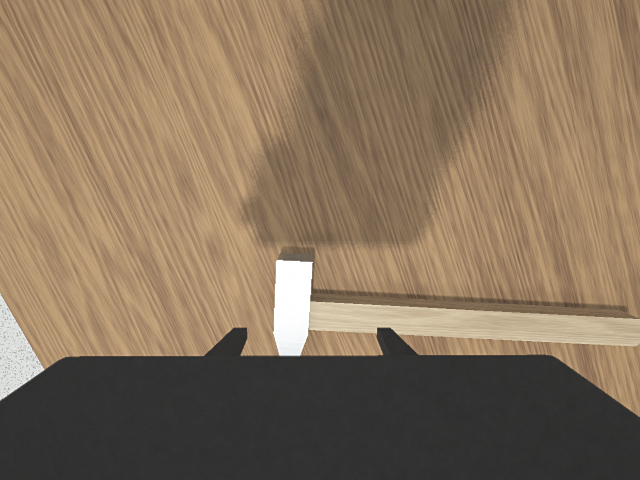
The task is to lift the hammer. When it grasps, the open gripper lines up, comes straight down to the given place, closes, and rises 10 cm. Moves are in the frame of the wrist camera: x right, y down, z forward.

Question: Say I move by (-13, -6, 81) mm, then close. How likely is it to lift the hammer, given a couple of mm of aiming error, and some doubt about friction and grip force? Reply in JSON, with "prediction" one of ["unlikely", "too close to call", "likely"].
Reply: {"prediction": "likely"}

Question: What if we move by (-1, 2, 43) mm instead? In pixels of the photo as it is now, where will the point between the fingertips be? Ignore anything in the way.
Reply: (311, 309)

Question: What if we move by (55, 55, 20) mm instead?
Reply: (449, 455)

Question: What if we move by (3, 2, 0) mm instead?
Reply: (321, 339)

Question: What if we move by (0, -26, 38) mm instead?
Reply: (314, 252)

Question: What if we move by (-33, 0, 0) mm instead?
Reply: (214, 332)

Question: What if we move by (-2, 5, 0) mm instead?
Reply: (307, 347)

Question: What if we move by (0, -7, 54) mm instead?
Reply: (314, 288)
